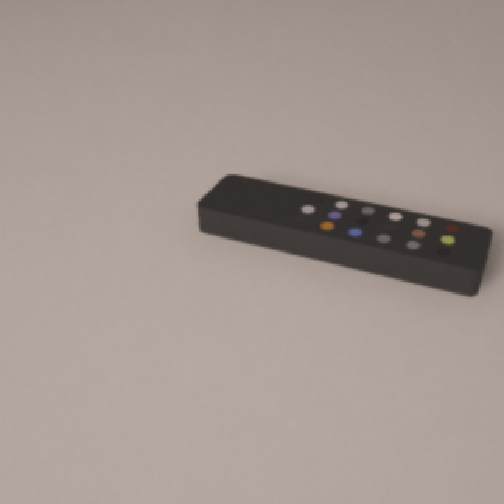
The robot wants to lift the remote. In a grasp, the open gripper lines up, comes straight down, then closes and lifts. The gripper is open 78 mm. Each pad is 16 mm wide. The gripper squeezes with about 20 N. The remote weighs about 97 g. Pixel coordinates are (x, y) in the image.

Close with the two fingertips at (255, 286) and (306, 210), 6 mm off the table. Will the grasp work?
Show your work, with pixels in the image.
Way in: a finger hits the remote at (293, 191).
Answer: No.
